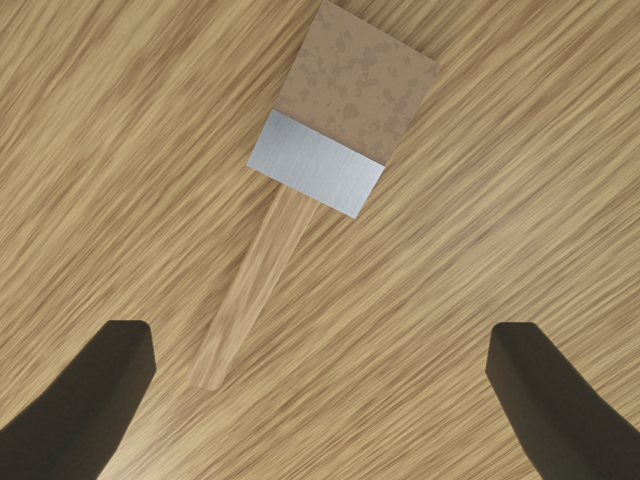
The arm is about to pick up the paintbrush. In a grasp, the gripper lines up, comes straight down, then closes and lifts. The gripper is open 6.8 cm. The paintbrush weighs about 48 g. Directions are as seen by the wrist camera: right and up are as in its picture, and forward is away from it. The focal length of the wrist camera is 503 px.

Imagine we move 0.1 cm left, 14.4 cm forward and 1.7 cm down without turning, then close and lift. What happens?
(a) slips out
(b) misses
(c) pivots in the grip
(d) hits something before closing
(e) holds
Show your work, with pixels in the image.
Open fingertips: (248, 320) and (388, 321)
Their height above the table: 0.7 cm
Way in: a finger hits the paintbrush at (227, 316).
Answer: d

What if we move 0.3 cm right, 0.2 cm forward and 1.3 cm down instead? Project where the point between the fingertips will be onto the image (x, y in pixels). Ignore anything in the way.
(336, 408)

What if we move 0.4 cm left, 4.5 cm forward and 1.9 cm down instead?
(307, 380)

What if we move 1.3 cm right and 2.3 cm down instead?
(384, 461)

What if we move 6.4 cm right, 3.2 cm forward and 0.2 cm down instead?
(558, 331)

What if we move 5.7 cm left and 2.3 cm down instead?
(42, 461)

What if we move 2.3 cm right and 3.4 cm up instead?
(435, 181)

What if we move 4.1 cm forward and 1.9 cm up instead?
(320, 250)

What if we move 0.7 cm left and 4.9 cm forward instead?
(298, 314)
